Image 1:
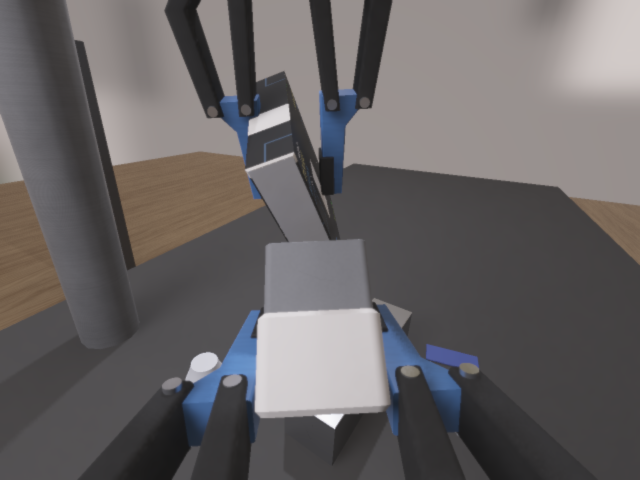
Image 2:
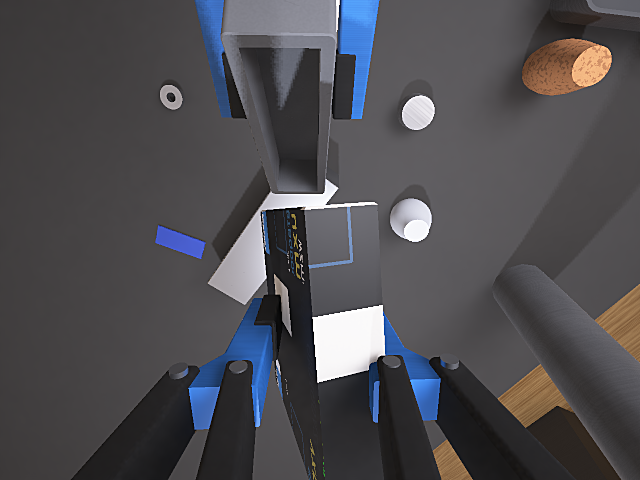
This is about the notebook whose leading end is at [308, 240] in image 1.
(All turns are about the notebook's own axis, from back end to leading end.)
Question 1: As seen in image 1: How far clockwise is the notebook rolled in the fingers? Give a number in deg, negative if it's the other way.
-16
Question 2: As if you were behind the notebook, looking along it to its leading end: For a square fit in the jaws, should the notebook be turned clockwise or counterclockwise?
counterclockwise
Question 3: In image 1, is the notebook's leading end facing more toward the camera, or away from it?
toward
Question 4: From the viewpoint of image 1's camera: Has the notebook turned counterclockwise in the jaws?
yes
